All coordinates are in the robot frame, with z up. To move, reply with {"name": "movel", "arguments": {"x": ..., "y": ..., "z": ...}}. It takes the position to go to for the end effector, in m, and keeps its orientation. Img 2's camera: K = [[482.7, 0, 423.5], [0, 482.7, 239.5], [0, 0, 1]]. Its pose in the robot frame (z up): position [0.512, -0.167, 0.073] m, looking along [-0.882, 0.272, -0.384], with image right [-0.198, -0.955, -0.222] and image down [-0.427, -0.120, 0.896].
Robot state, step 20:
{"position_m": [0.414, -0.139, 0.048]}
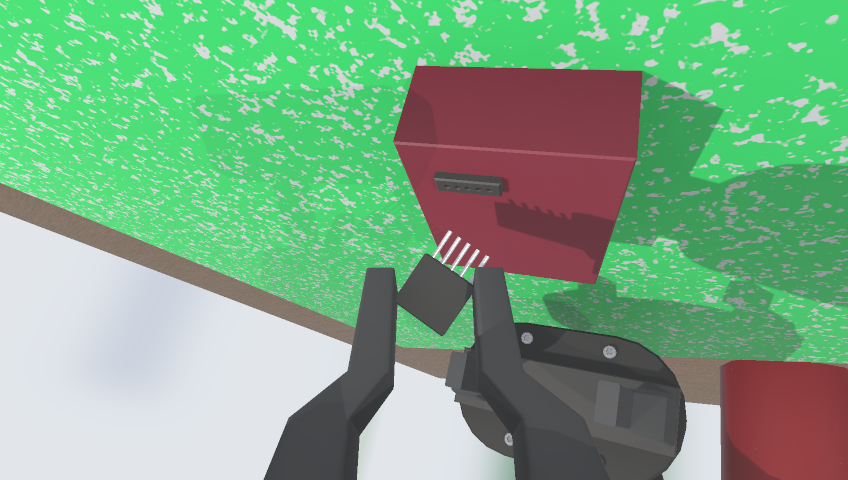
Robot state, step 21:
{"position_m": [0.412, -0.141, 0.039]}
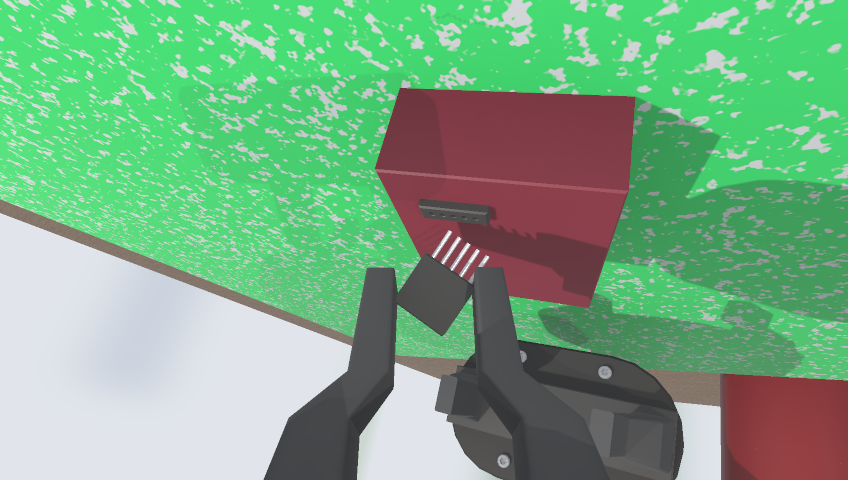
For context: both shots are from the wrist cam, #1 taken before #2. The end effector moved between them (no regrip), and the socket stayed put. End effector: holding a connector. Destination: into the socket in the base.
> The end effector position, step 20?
[0.414, -0.139, 0.048]
